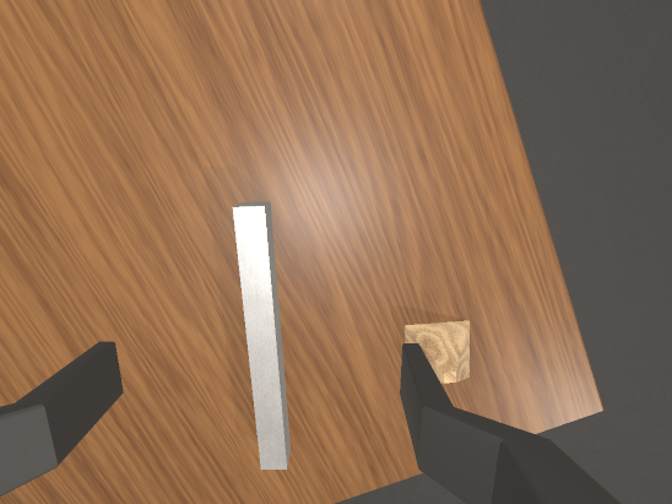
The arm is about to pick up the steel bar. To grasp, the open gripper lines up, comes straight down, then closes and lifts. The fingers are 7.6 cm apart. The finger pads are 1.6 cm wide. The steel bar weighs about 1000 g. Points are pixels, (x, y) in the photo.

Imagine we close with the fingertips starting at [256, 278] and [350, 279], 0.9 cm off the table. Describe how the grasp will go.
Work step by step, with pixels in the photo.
Way in: a finger hits the steel bar at [250, 275].
Answer: A finger hits the steel bar on the way in.
